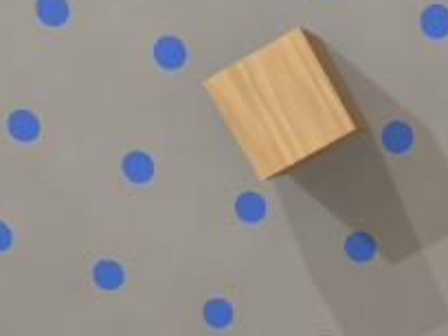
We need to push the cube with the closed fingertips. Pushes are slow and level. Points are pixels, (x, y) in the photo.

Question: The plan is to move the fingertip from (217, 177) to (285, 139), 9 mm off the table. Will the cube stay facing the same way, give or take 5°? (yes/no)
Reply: no
